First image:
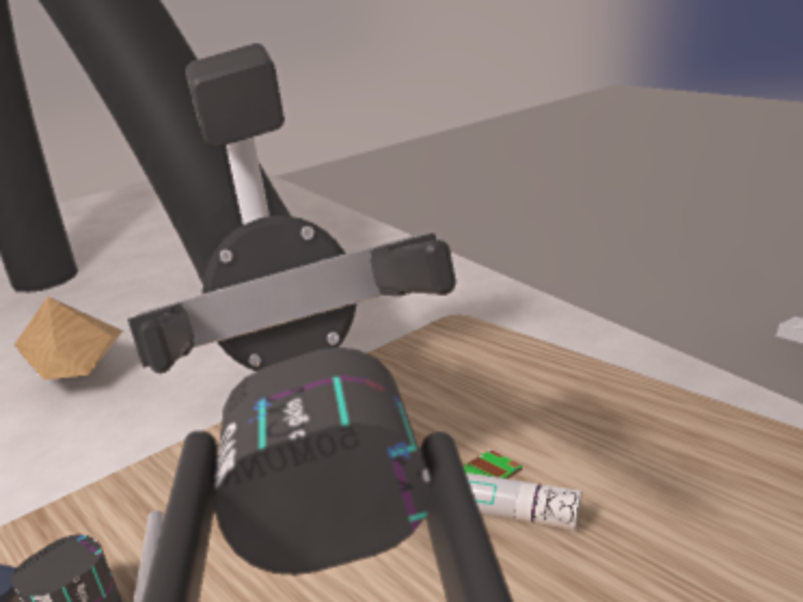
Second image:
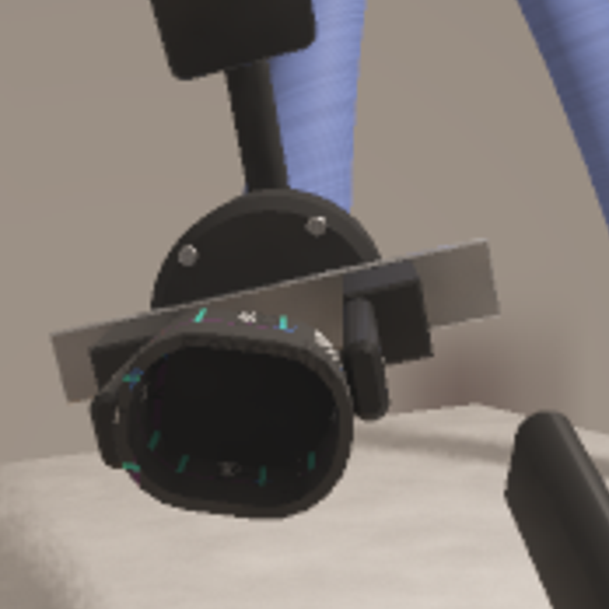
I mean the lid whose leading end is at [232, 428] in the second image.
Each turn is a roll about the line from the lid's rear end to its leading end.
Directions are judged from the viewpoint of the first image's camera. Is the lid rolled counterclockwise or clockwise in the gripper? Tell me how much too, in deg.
Counterclockwise, 19°
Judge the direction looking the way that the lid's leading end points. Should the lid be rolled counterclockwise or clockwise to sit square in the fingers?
Clockwise
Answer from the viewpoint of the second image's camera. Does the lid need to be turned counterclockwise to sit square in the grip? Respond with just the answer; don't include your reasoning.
Yes
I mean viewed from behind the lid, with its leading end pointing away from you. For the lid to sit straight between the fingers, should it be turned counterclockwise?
No
